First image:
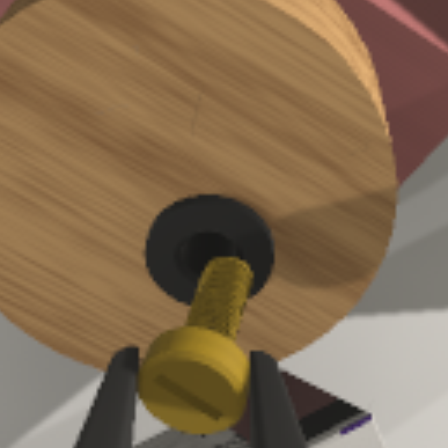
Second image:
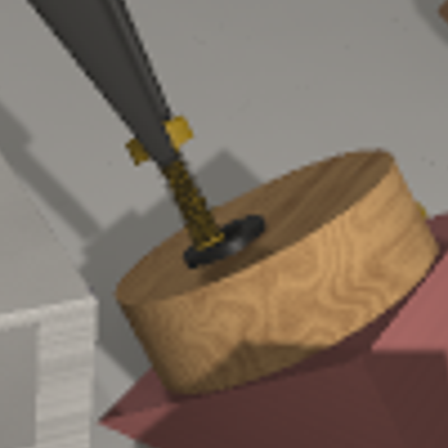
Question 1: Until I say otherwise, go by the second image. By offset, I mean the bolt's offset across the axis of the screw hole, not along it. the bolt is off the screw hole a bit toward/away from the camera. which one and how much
toward, 3 mm
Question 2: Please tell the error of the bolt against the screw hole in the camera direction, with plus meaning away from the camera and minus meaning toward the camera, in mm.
-3 mm
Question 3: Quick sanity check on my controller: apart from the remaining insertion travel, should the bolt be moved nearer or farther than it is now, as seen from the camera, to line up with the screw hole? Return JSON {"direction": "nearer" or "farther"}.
{"direction": "farther"}
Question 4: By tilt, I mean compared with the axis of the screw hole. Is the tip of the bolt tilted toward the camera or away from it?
toward
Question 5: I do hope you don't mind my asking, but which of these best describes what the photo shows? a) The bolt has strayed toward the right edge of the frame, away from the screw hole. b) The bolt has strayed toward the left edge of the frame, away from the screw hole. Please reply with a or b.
b
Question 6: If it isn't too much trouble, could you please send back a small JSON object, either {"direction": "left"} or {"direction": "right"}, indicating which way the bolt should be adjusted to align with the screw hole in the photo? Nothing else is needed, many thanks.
{"direction": "right"}
